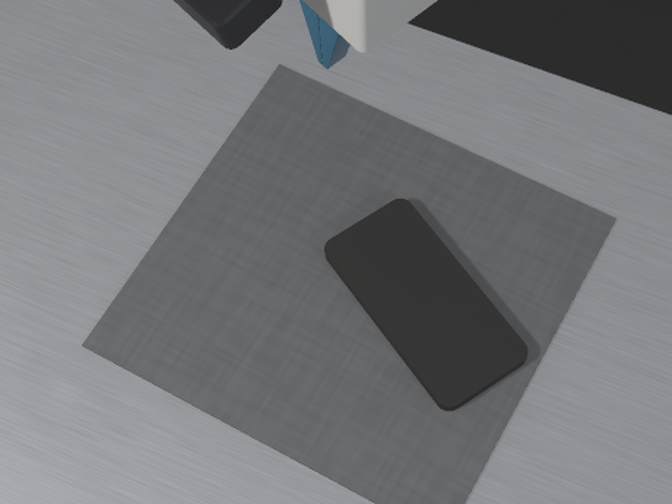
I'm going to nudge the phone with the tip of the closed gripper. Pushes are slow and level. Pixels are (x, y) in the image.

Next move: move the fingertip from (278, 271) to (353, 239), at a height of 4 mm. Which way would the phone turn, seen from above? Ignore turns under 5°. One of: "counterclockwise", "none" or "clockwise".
clockwise
